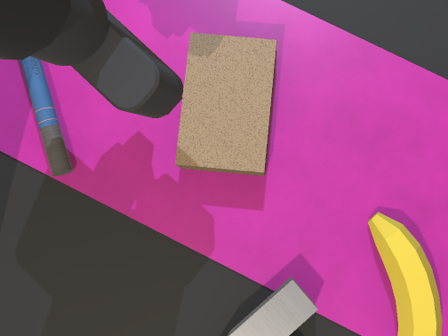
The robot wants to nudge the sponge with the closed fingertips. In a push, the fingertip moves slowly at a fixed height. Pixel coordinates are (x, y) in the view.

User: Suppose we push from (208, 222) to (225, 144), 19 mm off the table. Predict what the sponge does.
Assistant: It slides along with almost no turn.
